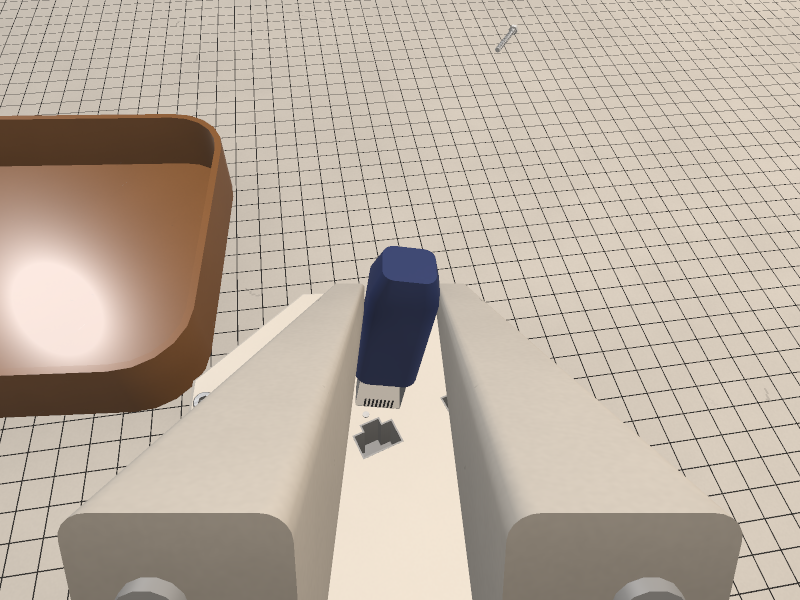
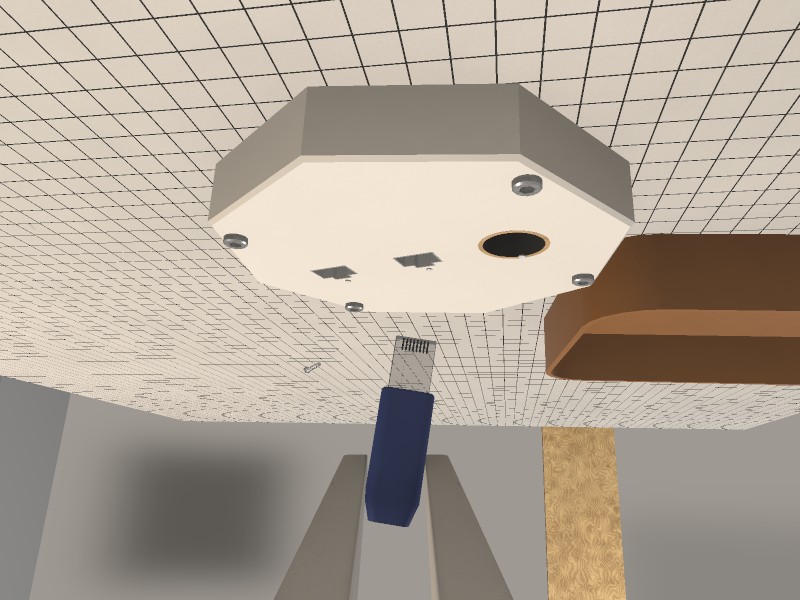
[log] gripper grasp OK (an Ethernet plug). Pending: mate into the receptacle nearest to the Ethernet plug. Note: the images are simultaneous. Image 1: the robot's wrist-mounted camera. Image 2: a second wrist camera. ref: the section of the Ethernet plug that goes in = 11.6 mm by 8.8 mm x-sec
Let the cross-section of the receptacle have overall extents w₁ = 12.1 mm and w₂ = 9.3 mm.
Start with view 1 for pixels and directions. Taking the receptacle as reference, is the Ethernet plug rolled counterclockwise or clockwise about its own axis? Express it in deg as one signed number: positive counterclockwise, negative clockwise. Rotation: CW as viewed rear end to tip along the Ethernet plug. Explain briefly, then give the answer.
Across its tip, its midline runs from (355, 395) to (399, 398)
Matched to the receptacle, that would run from (357, 403) to (397, 390)
So it's rolled about 26° clockwise
So: -26
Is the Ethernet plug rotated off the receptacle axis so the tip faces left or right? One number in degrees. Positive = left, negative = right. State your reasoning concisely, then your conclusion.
Tip at (377, 396)
50 mm back along its center line: (409, 265)
If it were straight, that would be at (378, 276)
The difference has a component of 30.7 px right
At about 5.0 px/mm, that's 30.7 / 5.0 = 6.1 mm
Its rear end leans asin(6.1 / 50) = 7° that way, so its tip points left
So: 7
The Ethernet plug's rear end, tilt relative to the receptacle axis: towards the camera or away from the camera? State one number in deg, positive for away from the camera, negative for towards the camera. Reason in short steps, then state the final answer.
If it were straight, the Ethernet plug would be seen about 28° from end-on
It's seen about 33° from end-on
Its rear end leans 33 - 28 = 5° away from the camera, so its tip points towards the camera
So: 5
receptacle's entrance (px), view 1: (377, 438)
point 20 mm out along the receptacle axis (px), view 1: (378, 407)
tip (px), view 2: (416, 340)
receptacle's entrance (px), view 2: (417, 259)
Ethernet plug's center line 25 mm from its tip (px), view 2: (402, 427)
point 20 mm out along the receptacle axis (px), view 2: (415, 323)
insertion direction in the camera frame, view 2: [0.03, -0.95, 0.31]
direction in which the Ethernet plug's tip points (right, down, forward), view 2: [0.16, -0.96, 0.24]
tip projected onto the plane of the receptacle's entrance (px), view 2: (418, 260)
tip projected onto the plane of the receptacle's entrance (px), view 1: (377, 436)
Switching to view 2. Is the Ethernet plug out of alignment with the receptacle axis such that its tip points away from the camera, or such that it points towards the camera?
towards
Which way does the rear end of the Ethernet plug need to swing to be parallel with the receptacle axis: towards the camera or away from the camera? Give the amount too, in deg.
4° towards
